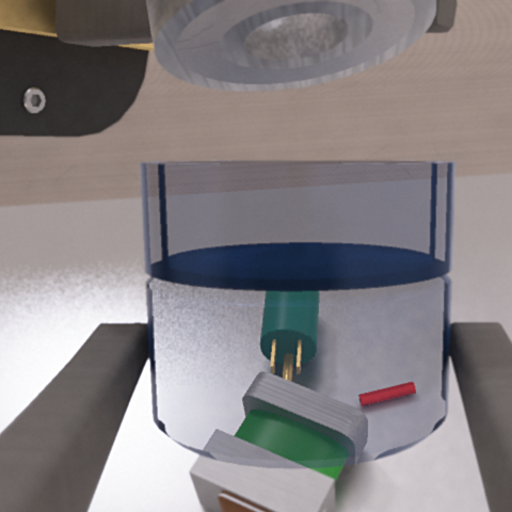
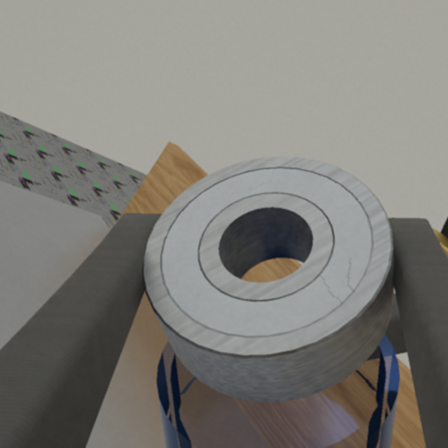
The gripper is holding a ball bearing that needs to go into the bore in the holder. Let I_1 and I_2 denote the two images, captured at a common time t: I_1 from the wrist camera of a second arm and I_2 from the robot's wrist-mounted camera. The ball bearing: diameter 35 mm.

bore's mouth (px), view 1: [298, 162]
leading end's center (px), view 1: [296, 38]
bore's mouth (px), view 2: [278, 363]
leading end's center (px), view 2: [278, 293]
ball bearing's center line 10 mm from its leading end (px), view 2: [268, 253]
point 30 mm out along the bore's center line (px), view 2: [277, 210]
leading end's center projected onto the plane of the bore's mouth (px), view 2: [278, 364]
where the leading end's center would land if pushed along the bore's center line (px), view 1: [297, 161]
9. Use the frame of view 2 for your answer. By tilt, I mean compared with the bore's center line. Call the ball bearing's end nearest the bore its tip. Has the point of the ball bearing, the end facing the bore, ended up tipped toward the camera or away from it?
Away from it
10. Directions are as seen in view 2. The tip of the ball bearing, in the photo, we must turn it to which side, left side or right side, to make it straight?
left
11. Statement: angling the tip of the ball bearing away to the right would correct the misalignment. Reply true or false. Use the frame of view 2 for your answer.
false
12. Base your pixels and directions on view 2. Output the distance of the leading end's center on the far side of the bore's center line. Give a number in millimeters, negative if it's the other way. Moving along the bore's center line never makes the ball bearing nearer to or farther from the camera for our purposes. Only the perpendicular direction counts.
0
